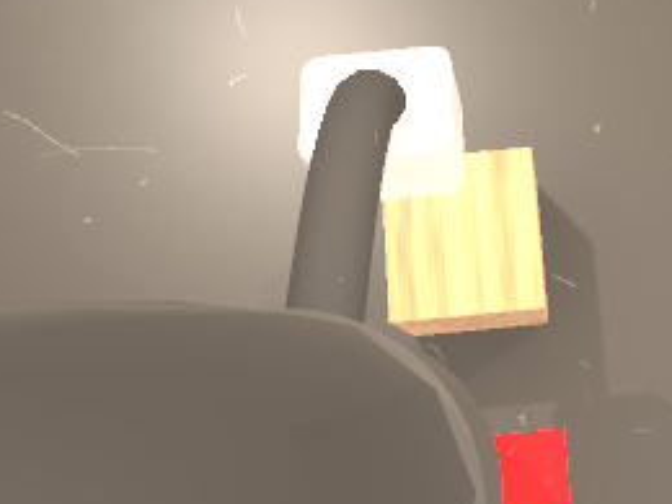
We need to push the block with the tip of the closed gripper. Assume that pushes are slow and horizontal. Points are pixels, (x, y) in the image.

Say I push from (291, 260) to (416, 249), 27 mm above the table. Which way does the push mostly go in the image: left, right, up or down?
right

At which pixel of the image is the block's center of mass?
(469, 246)

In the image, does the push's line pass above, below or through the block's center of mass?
Through it

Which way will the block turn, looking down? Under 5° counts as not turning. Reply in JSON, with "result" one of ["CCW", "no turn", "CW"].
{"result": "no turn"}
